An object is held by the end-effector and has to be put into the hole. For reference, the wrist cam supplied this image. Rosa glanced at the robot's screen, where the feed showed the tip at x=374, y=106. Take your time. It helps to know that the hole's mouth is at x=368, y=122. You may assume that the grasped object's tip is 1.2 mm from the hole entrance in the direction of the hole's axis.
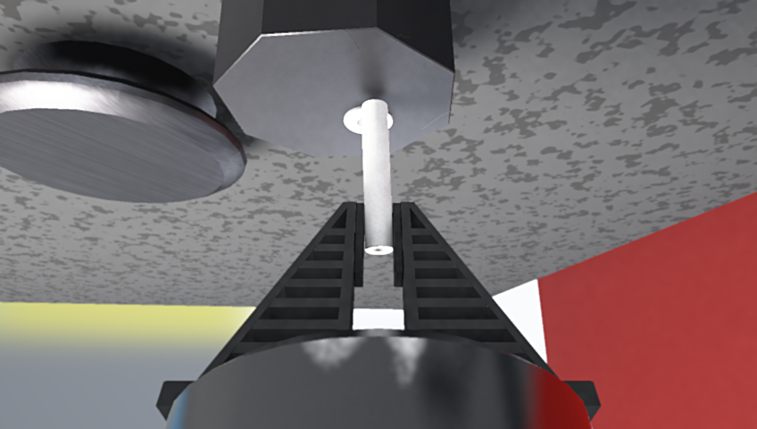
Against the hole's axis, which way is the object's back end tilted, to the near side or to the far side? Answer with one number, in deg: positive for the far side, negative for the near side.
-1
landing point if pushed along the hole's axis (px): x=374, y=103
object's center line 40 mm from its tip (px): x=378, y=225
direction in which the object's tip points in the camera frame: [-0.03, -0.94, 0.35]
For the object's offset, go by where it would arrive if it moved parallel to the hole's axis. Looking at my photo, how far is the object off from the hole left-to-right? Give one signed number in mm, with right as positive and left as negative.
+2.1 mm
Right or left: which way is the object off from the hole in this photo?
It's off to the right.
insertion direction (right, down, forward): [-0.01, -0.94, 0.33]
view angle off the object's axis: 57°
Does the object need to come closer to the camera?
No.
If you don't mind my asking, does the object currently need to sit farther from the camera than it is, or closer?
farther
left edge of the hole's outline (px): x=356, y=122
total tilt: 2°
